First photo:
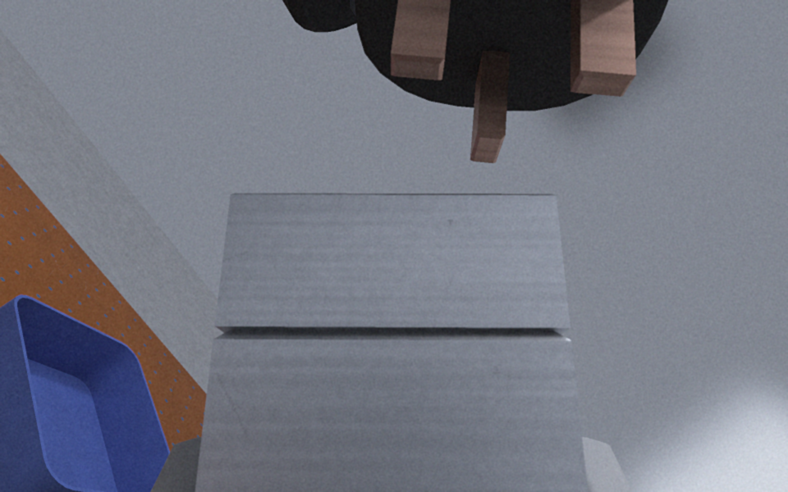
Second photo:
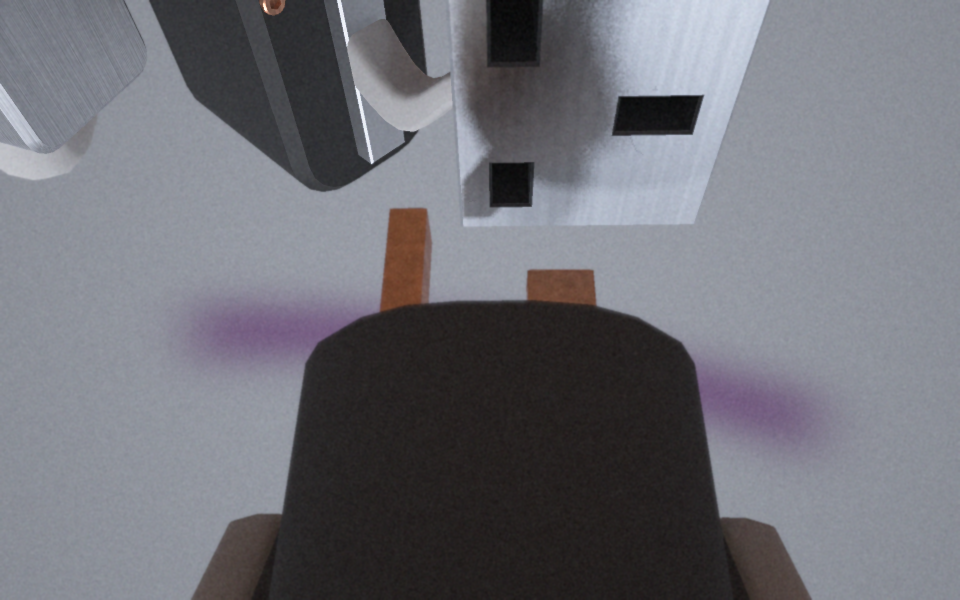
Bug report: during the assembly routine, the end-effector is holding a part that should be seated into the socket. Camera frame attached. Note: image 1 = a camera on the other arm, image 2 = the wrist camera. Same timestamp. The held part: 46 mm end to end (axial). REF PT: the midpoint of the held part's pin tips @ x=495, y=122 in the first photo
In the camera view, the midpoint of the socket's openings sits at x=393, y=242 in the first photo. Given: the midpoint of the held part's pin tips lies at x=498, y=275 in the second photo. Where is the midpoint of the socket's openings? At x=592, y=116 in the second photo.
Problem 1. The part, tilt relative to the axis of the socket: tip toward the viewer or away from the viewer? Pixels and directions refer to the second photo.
toward

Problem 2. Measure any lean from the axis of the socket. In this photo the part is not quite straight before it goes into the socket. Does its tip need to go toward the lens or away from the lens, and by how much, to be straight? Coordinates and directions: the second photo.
Away from the lens, 6.1°

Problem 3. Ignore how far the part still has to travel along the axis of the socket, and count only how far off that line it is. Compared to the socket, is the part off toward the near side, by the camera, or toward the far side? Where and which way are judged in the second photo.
Toward the far side, 13 mm.

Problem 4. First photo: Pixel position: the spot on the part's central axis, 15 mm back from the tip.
x=500, y=33

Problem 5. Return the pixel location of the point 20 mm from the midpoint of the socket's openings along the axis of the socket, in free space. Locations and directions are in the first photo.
x=393, y=124

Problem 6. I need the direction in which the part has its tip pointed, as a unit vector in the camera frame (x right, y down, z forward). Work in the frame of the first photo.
[-0.11, 0.93, -0.34]

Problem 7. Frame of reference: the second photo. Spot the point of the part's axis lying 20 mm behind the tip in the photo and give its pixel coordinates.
x=498, y=430

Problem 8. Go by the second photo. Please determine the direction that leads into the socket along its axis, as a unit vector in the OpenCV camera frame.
[0.01, -0.81, 0.59]

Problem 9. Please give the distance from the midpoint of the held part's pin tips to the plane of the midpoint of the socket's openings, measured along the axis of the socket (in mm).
13

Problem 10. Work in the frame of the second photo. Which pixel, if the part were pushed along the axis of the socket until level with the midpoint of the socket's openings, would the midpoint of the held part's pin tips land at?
x=497, y=200

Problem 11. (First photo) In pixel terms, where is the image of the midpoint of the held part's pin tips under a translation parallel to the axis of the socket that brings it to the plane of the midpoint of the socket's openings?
x=501, y=210

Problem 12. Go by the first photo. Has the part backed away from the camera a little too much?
No
